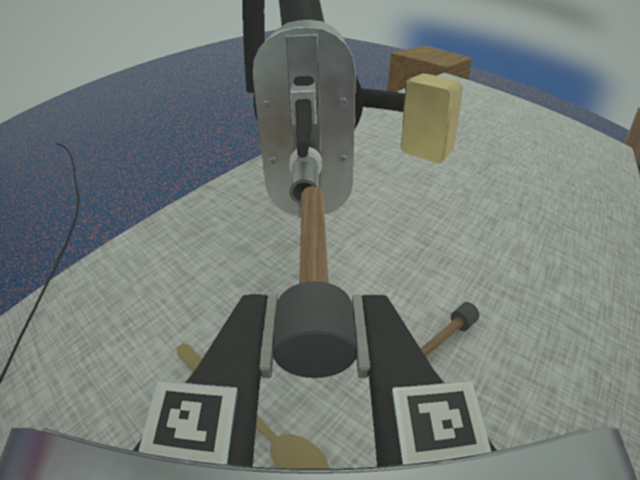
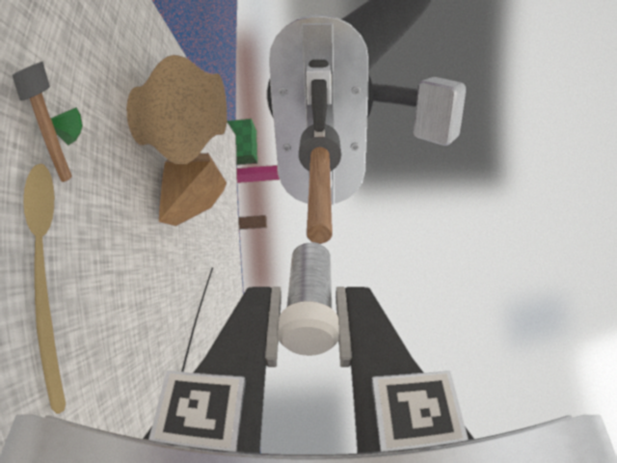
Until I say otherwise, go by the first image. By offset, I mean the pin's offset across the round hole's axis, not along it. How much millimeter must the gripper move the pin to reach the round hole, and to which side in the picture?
3 mm to the left

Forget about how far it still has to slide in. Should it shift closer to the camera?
No

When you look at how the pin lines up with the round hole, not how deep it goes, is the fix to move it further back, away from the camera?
Yes

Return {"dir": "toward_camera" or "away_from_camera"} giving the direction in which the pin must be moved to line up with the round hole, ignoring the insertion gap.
{"dir": "away_from_camera"}
